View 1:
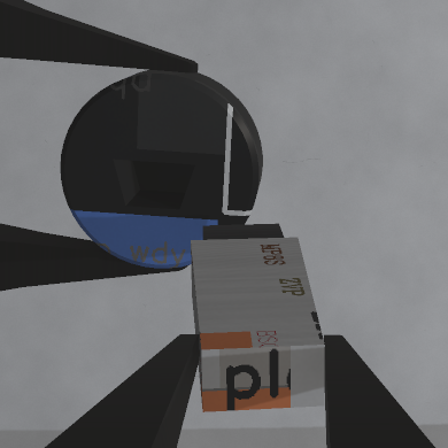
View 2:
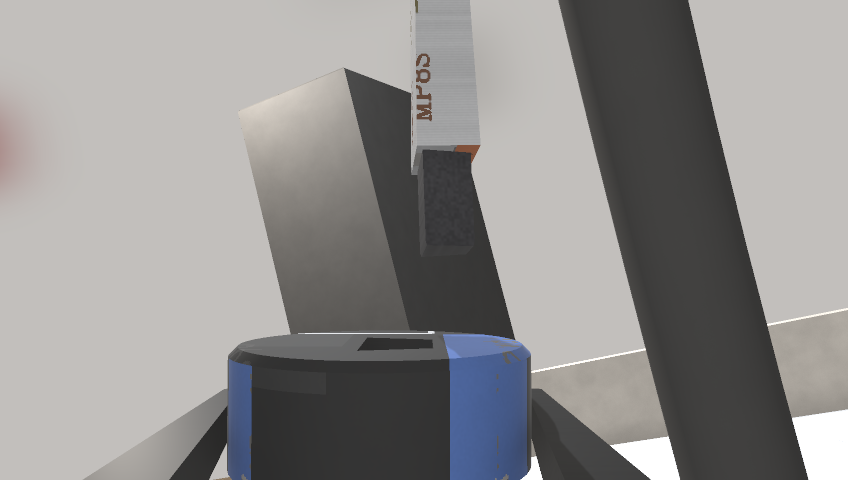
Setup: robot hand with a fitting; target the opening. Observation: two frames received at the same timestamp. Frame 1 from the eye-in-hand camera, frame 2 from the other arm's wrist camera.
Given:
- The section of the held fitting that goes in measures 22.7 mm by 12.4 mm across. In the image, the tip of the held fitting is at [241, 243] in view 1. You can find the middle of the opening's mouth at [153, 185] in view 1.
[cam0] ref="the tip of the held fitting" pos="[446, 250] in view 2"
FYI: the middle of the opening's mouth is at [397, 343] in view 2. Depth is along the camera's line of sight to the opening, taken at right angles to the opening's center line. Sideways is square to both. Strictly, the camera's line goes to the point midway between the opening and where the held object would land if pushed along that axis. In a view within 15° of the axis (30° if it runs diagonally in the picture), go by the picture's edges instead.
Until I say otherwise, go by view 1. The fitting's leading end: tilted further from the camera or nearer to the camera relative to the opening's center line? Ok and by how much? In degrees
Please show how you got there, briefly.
Leading end at [241, 243]
50 mm back along its center line: [250, 297]
If it were straight, that would be at [224, 302]
The difference has a component of 15.7 px nearer to the camera
At about 3.94 px/mm, that's 15.7 / 3.94 = 4.0 mm
Its back end leans asin(4.0 / 50) = 5° that way, so its leading end points further from the camera
Answer: 5 deg further
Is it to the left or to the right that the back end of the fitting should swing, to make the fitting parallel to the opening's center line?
Left
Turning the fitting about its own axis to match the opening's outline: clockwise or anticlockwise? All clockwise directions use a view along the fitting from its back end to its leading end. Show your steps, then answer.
Across its leading end, its midline runs from [205, 244] to [276, 242]
Matched to the opening, that would run from [205, 242] to [276, 245]
So it's rolled about 4° anticlockwise
Answer: Clockwise
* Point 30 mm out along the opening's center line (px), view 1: [134, 207]
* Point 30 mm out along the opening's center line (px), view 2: [397, 203]
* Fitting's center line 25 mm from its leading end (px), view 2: [443, 156]
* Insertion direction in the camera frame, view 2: [0.00, 1.00, -0.03]
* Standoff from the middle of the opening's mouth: 20.4 mm
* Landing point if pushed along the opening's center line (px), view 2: [447, 330]
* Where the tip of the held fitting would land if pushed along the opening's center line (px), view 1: [246, 226]
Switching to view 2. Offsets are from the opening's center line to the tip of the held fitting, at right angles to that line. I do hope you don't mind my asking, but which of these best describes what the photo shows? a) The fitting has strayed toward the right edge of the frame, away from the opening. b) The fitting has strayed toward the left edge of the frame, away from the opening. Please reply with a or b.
a
